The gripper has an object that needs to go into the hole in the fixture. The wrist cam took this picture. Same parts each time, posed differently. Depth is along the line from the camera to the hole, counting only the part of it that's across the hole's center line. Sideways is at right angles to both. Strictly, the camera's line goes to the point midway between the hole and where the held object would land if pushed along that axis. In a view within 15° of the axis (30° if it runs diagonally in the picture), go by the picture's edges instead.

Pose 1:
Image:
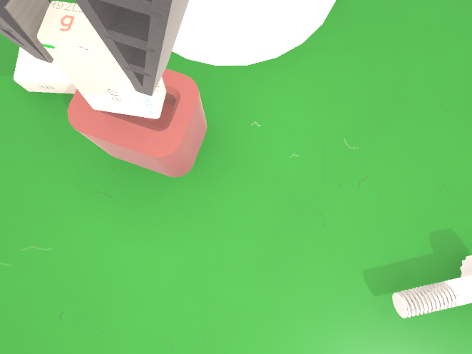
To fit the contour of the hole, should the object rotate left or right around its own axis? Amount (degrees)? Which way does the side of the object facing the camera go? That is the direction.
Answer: 10° left
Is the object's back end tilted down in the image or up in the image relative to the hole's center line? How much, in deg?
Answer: 5° up
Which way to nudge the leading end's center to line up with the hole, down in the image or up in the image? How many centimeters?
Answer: 0.24 cm up
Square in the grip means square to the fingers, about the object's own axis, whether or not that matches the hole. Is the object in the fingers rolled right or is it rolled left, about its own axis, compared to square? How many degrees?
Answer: 10° right
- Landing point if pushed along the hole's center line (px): (134, 105)

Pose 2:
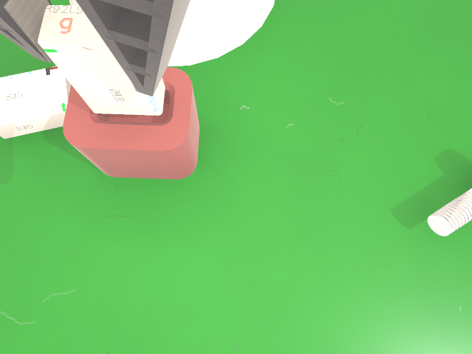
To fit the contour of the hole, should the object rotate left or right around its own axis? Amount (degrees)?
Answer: 0°
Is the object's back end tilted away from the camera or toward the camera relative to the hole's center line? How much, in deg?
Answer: 0°
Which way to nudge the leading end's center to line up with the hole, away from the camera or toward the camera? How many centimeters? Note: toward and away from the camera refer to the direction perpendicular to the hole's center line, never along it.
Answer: 0.05 cm away
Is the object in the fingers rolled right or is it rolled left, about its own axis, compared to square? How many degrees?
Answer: 18° right
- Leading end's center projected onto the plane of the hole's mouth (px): (132, 103)

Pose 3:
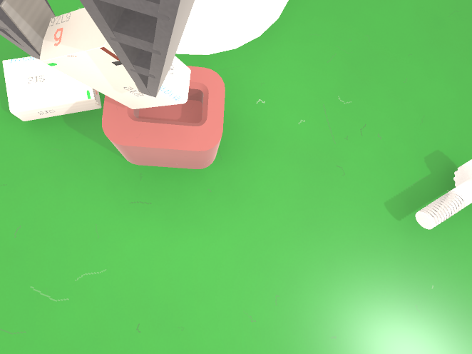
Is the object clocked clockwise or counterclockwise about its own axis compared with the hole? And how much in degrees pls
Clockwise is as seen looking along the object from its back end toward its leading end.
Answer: 2° clockwise
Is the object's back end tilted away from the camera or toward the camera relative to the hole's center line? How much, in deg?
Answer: 9° away
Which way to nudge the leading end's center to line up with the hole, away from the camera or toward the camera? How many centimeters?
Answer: 0.02 cm away
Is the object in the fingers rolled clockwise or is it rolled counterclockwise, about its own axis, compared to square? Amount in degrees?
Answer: 16° counterclockwise
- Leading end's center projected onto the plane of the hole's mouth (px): (162, 102)

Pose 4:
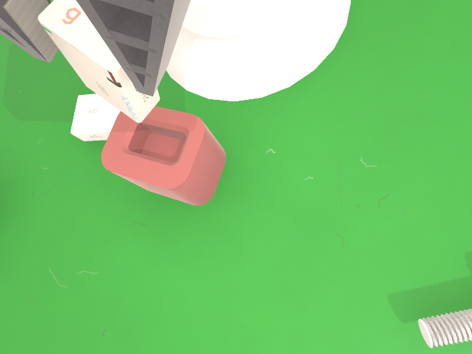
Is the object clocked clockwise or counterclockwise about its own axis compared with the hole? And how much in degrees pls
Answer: 16° clockwise
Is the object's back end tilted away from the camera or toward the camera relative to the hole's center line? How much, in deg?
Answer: 19° toward
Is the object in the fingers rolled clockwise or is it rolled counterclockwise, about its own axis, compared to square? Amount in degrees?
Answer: 15° clockwise
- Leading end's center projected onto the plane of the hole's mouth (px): (160, 126)

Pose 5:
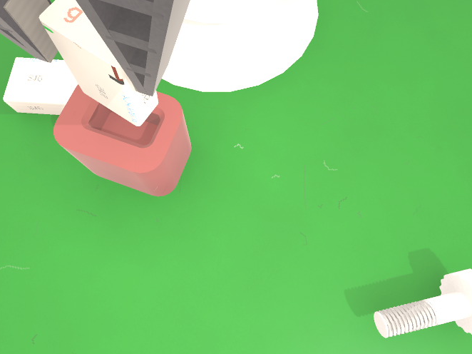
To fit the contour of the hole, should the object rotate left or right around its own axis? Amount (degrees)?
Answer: 12° right
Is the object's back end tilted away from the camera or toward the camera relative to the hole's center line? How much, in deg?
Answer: 5° toward
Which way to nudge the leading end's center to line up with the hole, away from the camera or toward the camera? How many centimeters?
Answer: 0.07 cm toward
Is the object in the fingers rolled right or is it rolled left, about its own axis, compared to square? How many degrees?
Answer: 12° left
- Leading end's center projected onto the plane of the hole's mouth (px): (130, 113)

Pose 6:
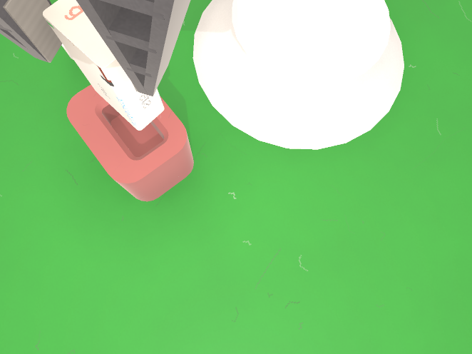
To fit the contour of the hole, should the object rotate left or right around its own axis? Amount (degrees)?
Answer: 8° left
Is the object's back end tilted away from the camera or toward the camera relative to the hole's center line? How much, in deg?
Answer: 2° away
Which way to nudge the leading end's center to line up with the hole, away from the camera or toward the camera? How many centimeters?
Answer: 0.11 cm toward
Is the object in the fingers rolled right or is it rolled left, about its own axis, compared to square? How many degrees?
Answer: 24° left
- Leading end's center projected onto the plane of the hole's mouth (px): (138, 115)

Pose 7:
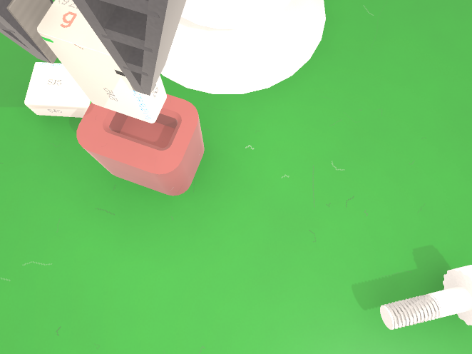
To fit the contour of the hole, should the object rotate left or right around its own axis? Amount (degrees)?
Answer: 0°
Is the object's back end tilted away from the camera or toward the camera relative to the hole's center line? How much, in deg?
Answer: 0°
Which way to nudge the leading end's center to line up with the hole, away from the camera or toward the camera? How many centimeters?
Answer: 0.00 cm
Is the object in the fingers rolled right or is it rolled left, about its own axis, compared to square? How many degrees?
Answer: 0°
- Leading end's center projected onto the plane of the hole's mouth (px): (142, 122)

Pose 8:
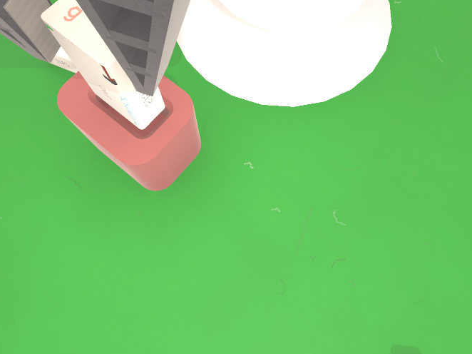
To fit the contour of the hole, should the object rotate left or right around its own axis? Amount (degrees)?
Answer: 0°
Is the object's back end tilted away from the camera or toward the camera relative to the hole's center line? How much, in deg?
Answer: 0°
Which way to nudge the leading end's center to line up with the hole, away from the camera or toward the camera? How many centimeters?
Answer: 0.00 cm
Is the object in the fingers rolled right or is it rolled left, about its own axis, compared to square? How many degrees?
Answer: 19° left
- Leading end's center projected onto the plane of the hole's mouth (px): (130, 101)
